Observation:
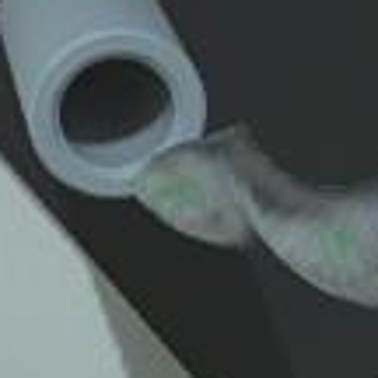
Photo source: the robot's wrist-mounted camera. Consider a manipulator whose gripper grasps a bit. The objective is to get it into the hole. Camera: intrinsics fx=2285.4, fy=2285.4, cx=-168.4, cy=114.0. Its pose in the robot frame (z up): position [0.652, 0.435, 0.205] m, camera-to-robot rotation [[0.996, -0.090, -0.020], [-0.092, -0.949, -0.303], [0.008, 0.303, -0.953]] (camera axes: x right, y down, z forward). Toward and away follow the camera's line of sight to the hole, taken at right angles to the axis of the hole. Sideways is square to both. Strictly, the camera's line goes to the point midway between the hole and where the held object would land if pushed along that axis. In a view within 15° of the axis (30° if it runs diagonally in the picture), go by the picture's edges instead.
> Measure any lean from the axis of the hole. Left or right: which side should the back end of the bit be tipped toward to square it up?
Left
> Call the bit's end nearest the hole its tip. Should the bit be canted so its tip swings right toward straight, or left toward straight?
Right
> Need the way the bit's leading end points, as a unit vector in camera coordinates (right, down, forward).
[-0.27, -0.13, 0.95]
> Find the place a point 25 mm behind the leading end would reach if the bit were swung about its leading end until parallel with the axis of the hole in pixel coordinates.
(244, 297)
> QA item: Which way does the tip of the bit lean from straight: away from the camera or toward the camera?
The tip leans 3° away from the camera.
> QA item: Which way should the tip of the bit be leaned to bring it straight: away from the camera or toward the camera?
The tip should be leaned 3° toward the camera.
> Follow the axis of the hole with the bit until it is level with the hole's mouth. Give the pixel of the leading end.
(158, 116)
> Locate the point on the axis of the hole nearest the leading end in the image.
(139, 168)
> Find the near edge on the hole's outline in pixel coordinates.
(95, 65)
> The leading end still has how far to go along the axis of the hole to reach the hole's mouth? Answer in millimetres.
13 mm
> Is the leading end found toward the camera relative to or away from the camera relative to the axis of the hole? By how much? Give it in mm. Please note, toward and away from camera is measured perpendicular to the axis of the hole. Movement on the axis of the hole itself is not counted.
away, 1 mm
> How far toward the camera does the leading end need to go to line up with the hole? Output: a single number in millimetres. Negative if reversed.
1
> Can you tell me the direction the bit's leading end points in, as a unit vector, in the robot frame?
[-0.28, -0.14, -0.95]
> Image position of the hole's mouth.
(117, 116)
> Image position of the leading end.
(183, 169)
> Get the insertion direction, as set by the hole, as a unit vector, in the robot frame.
[0.00, 0.00, -1.00]
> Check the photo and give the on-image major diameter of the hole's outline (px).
117 px
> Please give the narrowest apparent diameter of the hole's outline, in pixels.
109 px
